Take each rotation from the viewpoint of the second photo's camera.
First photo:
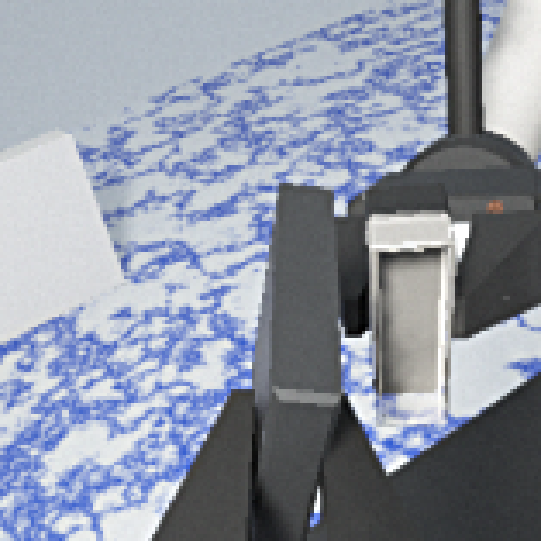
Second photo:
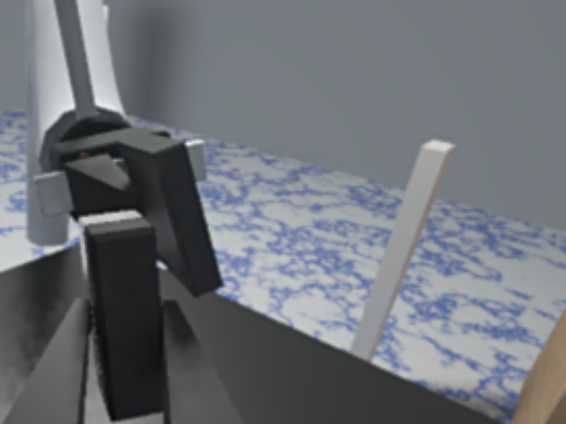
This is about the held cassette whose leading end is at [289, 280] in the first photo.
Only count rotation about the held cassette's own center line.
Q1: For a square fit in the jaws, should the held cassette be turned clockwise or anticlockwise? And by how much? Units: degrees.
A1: 7° clockwise

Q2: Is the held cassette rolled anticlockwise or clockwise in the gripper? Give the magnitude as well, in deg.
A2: 7° anticlockwise
